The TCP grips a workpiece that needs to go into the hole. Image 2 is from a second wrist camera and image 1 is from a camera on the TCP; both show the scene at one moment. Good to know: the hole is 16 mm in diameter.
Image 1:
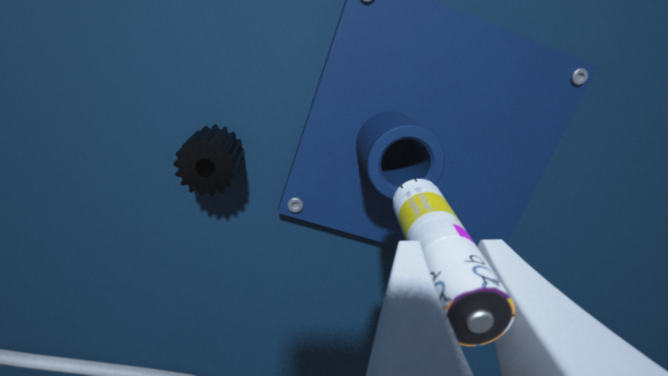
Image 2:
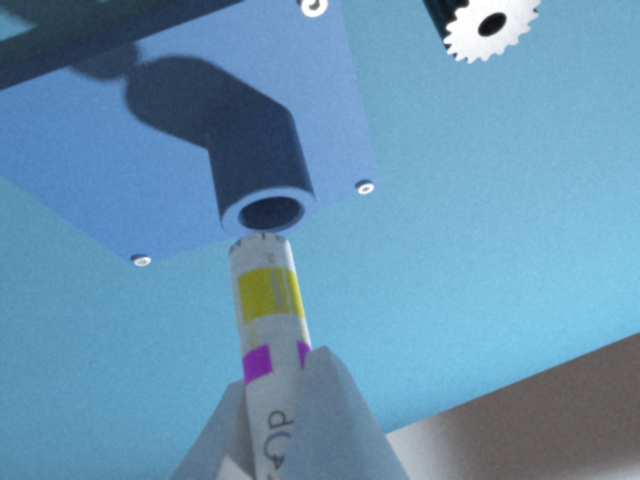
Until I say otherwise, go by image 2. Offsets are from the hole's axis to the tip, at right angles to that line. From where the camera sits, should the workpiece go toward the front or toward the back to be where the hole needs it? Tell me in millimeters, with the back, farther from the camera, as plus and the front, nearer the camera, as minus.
+6.3 mm
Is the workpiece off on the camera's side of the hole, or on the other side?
the camera's side
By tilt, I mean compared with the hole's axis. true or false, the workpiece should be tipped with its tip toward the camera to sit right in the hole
true
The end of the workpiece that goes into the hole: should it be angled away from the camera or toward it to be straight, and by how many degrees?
Toward the camera, 5.6°
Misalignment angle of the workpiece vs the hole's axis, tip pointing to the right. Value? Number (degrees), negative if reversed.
+1.6
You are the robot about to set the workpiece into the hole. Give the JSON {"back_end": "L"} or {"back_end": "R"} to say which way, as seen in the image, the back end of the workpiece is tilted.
{"back_end": "L"}
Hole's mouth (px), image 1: x=406, y=164
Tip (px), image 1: x=416, y=200
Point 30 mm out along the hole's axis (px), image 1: x=436, y=198
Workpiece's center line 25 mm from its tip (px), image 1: x=440, y=246
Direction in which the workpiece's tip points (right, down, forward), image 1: [-0.06, -0.42, 0.91]
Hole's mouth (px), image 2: x=270, y=216
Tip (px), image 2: x=258, y=249
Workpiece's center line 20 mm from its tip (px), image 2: x=272, y=328
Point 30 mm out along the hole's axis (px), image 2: x=295, y=328
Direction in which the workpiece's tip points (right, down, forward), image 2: [-0.20, -0.82, 0.54]
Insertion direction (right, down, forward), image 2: [-0.23, -0.86, 0.45]
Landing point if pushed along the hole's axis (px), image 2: x=250, y=207
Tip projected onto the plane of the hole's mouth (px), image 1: x=406, y=187
